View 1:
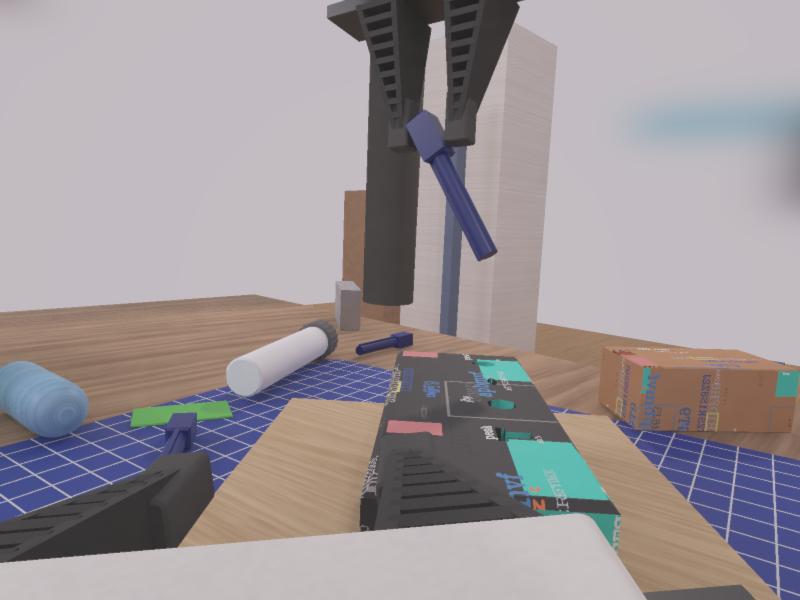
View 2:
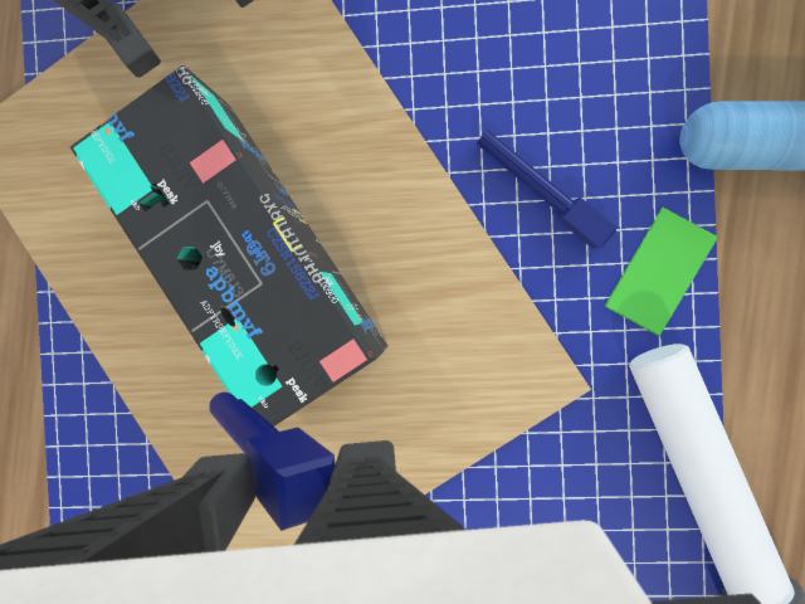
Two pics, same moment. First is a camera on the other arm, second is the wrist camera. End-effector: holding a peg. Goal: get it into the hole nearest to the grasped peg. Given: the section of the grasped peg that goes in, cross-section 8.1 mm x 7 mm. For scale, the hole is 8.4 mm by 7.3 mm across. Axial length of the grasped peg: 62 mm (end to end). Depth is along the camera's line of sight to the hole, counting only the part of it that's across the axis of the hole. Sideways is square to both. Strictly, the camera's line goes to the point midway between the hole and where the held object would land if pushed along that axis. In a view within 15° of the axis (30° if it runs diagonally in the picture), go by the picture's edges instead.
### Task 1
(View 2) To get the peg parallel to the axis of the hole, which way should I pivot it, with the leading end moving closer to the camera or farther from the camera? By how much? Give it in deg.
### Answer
Closer, 30.5°
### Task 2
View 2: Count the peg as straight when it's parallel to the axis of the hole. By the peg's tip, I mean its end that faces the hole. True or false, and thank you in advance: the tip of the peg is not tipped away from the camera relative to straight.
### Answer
False
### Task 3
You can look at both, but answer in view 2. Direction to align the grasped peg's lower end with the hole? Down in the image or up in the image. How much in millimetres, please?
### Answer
Up, 2.5 mm
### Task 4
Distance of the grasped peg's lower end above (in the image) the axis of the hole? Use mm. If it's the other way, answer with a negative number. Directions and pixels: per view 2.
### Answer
-2.5
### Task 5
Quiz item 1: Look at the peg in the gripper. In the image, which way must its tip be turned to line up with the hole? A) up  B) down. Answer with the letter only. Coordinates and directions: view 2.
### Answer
B
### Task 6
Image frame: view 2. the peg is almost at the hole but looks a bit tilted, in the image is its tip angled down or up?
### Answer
its tip is angled up.
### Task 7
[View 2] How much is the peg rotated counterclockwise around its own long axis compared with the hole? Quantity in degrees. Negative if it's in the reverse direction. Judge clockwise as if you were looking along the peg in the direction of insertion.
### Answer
-28.4
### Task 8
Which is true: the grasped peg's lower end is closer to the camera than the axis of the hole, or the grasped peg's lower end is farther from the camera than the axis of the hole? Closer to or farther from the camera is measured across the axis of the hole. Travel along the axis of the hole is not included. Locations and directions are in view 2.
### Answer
Closer
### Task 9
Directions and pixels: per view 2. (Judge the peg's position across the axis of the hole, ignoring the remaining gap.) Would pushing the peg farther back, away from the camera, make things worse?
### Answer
No
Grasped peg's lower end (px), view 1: (489, 255)
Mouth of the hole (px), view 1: (485, 363)
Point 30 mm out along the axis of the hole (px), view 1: (490, 283)
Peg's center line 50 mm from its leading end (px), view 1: (433, 144)
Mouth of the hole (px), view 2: (265, 375)
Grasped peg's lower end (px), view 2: (223, 405)
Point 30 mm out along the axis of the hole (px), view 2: (230, 391)
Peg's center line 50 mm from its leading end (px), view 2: (285, 469)
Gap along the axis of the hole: 40.0 mm
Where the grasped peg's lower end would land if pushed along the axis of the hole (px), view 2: (272, 380)
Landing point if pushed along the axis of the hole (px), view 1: (482, 362)
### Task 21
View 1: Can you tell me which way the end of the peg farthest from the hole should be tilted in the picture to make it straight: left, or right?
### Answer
Right
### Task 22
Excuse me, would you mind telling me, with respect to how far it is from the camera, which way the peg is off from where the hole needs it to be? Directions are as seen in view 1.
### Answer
Too far from the camera
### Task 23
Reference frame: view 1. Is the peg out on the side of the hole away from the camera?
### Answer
Yes
